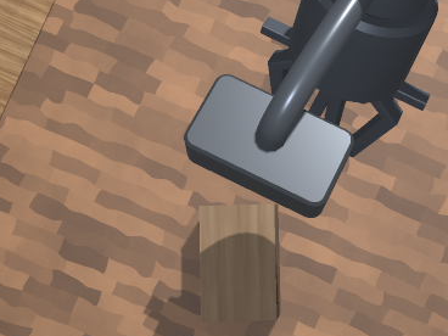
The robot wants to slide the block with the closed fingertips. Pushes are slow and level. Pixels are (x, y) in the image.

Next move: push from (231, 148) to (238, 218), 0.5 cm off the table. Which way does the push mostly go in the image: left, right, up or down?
down

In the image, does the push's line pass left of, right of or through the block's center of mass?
Through it

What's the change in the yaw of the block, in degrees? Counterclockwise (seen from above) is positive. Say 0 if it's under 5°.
0
